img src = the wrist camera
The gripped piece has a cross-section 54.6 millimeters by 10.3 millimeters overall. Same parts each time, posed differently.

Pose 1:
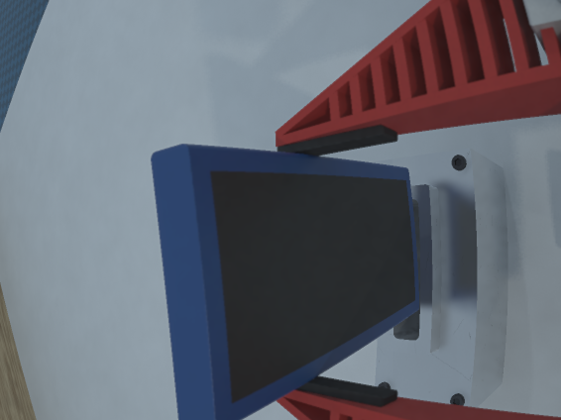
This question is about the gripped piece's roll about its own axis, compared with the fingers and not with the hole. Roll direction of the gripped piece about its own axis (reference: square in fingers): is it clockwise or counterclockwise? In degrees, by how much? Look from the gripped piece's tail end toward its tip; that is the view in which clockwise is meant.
Counterclockwise, 1.4°

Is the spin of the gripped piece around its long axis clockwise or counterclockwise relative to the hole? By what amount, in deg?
Counterclockwise, 0.9°

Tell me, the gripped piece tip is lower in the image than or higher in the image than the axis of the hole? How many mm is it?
Higher, 11.7 mm

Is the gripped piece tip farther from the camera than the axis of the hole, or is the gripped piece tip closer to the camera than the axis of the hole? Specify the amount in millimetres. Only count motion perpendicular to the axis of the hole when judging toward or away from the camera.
Closer, 3.9 mm

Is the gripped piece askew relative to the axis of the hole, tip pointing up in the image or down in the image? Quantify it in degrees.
Up, 5.7°

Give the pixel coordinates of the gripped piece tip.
(403, 240)

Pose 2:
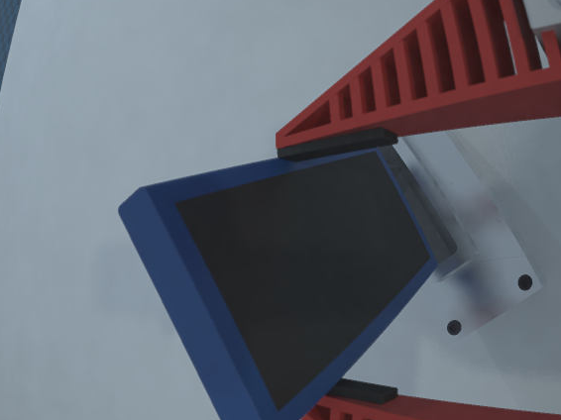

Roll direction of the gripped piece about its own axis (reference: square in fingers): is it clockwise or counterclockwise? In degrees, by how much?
Counterclockwise, 22.4°

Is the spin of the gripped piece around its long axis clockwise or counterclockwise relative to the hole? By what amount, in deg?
Clockwise, 9.5°

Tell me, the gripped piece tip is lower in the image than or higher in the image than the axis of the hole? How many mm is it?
Lower, 4.7 mm

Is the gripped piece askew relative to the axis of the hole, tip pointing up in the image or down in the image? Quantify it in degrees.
Up, 14.1°

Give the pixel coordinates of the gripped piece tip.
(397, 207)

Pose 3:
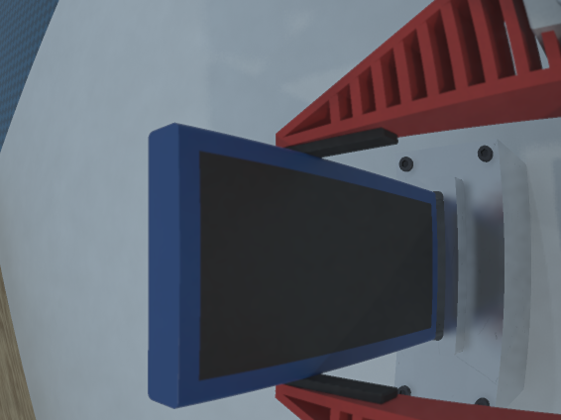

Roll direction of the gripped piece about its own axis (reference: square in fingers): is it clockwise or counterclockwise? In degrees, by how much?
0.0°

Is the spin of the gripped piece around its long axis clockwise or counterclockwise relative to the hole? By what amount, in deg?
0.0°

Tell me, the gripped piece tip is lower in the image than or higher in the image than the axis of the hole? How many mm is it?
0.0 mm

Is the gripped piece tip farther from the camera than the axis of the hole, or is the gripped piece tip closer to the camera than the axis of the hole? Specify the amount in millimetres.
0.0 mm

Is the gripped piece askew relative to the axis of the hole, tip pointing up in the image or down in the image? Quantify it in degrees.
0.0°

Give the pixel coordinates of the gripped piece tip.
(425, 265)
